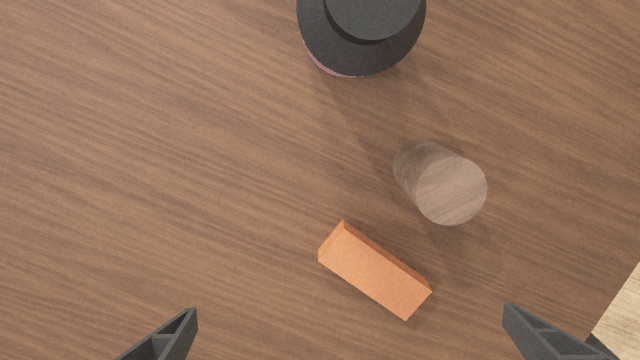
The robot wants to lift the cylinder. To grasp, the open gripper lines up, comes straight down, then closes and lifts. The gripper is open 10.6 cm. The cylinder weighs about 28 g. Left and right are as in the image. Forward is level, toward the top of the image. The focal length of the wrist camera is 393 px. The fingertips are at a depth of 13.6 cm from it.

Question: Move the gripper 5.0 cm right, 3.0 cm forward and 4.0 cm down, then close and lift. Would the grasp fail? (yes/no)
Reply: yes
